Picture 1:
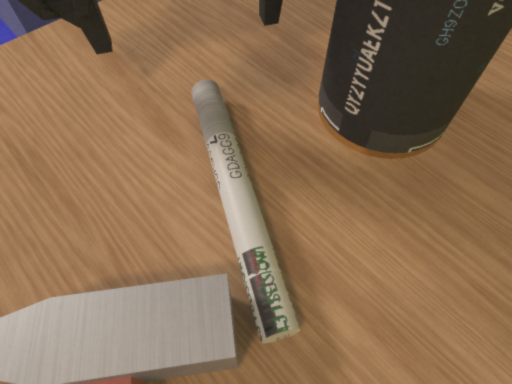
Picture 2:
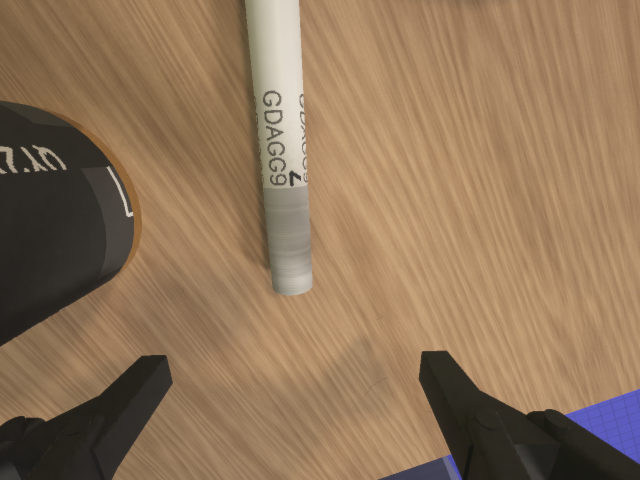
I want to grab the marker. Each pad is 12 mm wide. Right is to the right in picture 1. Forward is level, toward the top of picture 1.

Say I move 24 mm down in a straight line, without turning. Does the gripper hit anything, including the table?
No.
